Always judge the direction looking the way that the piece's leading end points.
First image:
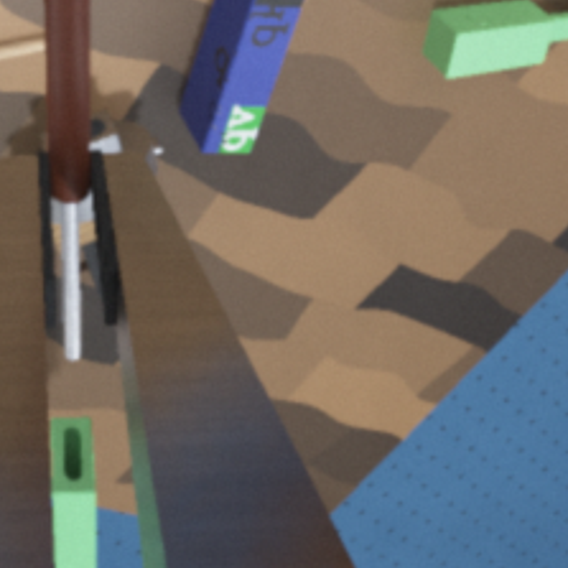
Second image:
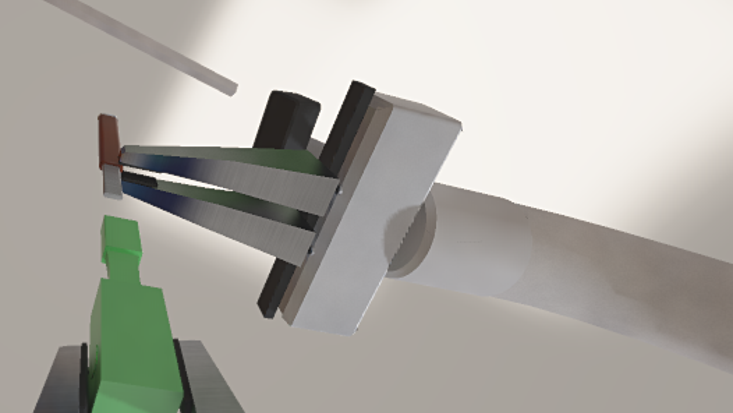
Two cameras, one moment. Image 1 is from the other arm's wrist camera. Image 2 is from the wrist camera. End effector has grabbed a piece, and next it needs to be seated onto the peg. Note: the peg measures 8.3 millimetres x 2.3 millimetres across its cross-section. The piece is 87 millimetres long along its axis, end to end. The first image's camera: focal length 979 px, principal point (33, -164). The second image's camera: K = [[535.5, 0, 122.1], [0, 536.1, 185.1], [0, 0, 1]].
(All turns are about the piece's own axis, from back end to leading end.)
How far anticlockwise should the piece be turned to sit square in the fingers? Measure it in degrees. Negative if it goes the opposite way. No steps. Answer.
15
